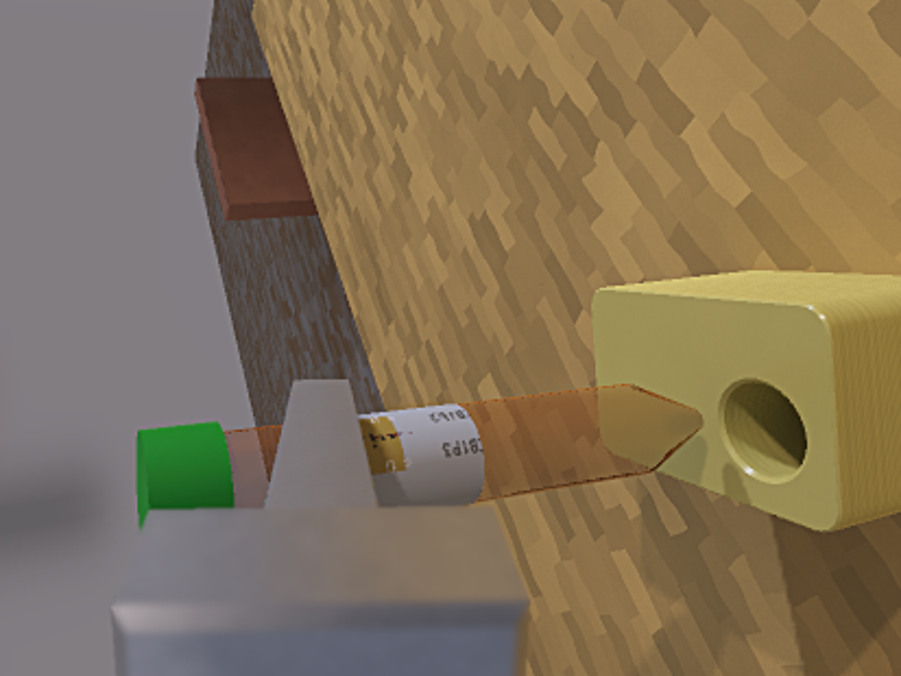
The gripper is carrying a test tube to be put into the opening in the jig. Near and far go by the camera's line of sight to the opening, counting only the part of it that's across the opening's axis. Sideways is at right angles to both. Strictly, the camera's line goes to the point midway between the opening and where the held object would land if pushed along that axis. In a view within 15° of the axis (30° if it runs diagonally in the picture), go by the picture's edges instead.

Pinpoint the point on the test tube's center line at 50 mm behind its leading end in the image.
(510, 446)
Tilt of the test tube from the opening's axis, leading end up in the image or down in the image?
Down
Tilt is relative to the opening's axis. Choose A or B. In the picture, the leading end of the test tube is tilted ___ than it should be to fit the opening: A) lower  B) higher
A
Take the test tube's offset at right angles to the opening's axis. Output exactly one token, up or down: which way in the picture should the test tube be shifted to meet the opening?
down
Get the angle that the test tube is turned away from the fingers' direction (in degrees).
71 deg
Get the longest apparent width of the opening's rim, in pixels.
103 px
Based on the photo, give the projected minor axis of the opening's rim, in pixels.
73 px
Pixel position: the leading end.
(695, 419)
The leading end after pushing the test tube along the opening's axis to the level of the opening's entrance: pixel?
(717, 415)
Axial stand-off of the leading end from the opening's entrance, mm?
6.9 mm
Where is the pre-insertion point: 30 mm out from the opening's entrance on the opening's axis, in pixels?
(653, 453)
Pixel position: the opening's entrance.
(759, 430)
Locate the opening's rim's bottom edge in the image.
(777, 478)
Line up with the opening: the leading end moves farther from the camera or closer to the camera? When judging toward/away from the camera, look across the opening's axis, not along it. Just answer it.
Closer
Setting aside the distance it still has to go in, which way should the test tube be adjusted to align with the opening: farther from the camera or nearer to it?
Nearer
